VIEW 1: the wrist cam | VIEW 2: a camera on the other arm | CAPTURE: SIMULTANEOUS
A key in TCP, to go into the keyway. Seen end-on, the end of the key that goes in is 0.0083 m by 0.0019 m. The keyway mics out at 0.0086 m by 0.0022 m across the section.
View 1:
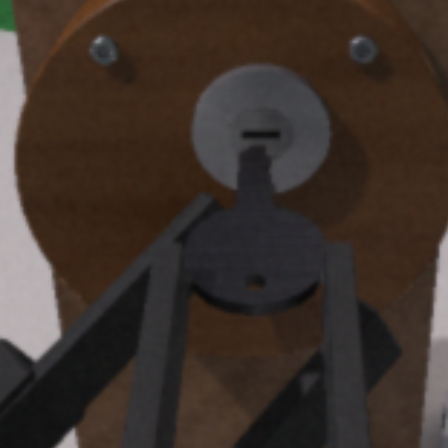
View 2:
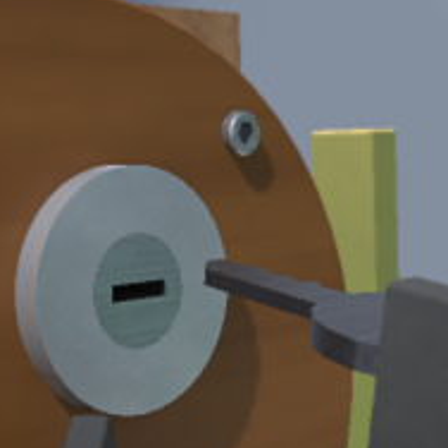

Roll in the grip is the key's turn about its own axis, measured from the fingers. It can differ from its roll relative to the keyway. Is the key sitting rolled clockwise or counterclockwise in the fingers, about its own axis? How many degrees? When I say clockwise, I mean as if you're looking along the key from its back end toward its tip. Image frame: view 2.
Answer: 0°

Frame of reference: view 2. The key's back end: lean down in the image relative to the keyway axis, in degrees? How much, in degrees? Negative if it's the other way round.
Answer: 10

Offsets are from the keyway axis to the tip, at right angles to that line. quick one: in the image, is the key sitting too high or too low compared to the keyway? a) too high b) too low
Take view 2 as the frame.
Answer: a

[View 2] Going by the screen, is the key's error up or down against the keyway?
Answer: The error is up on the screen.

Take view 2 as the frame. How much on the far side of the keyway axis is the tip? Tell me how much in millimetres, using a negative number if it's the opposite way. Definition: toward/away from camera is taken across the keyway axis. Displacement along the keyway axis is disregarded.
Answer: -0.6
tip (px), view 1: [259, 148]
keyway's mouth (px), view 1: [261, 134]
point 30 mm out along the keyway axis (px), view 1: [258, 202]
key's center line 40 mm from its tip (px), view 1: [254, 287]
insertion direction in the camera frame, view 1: [-0.01, -0.46, 0.89]
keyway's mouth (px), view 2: [138, 290]
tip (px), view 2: [213, 267]
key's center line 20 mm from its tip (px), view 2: [342, 308]
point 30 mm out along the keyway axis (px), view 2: [322, 305]
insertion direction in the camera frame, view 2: [-0.77, -0.05, 0.63]
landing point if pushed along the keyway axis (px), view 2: [137, 263]
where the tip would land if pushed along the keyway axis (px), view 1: [260, 121]
